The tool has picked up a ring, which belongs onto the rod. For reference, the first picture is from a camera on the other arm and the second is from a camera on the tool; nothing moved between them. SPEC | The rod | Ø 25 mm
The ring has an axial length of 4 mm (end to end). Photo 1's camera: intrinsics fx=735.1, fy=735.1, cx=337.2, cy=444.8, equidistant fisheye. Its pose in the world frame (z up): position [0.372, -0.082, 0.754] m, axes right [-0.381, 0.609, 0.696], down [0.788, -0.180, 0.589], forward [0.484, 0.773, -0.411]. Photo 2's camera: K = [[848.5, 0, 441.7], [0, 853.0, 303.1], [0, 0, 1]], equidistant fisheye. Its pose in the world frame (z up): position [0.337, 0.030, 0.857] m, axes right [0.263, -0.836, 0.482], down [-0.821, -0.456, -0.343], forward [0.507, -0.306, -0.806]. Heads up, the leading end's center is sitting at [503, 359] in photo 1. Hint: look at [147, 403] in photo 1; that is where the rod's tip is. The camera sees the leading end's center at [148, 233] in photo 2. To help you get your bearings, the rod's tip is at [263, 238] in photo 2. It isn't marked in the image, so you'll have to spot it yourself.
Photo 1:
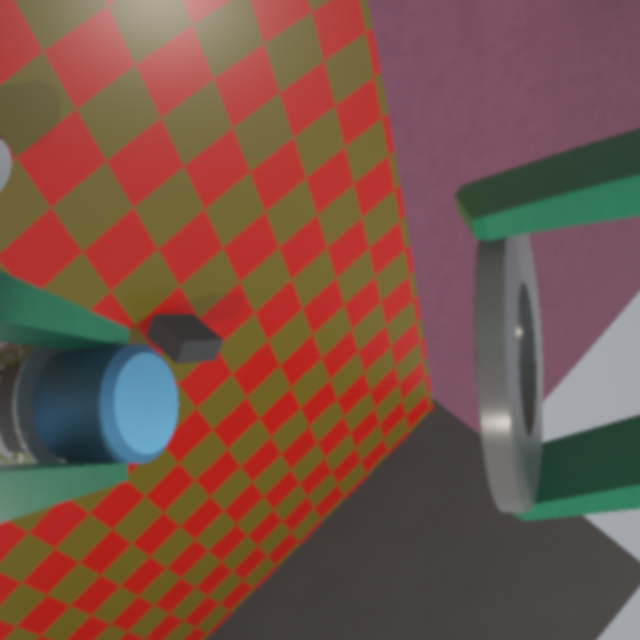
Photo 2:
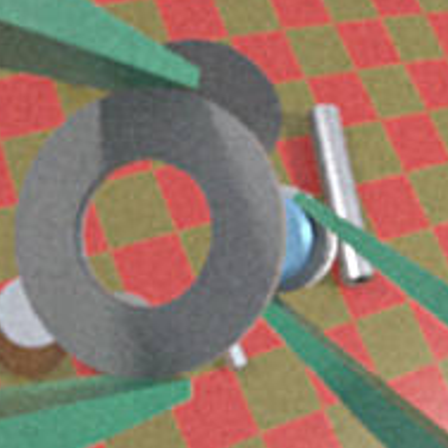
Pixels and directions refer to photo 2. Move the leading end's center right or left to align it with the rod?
Right

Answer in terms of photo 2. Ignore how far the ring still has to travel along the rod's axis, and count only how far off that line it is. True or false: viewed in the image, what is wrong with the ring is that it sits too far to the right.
False

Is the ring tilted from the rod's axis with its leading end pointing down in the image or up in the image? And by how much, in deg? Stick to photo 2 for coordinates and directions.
Down, 1°

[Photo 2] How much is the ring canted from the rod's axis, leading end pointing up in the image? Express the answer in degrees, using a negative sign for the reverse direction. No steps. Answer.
-1

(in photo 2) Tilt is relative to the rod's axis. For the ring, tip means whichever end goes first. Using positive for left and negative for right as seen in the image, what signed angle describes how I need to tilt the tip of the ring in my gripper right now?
3°

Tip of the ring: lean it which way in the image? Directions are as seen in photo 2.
Left
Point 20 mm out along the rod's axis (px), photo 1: [228, 401]
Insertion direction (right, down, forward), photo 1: [-0.91, -0.01, 0.41]
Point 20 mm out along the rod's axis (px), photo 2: [251, 237]
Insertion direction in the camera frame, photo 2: [-0.05, -0.06, 1.00]
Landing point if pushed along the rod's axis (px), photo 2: [224, 238]
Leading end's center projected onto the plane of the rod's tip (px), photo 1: [173, 373]

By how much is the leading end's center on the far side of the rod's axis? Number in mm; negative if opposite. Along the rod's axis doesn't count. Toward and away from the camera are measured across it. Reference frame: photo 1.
9
